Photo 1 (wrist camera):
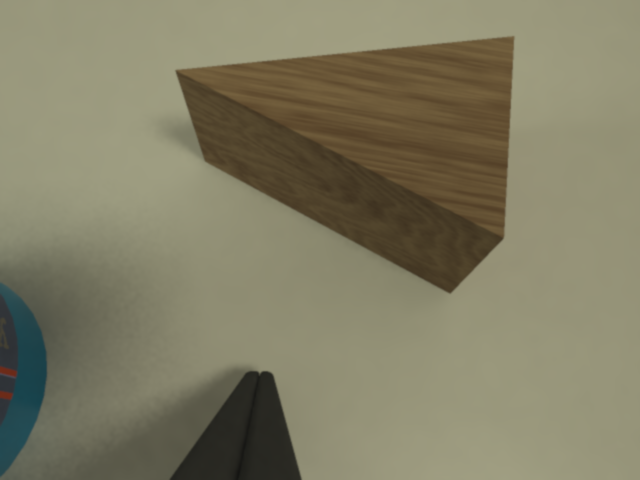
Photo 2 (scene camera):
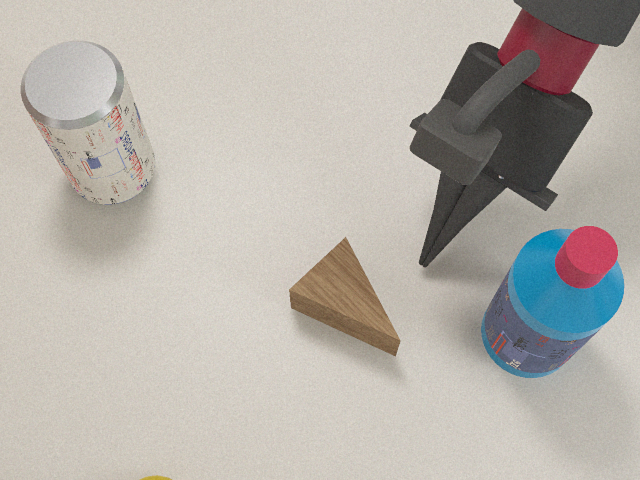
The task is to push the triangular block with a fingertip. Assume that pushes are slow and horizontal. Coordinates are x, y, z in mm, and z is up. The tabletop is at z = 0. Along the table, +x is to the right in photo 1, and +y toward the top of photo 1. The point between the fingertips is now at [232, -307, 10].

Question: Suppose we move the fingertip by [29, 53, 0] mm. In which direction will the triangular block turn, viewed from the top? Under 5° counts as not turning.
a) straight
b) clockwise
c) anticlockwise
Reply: a

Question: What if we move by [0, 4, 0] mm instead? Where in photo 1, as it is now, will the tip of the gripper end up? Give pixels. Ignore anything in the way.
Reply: [260, 361]

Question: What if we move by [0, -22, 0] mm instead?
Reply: [255, 476]
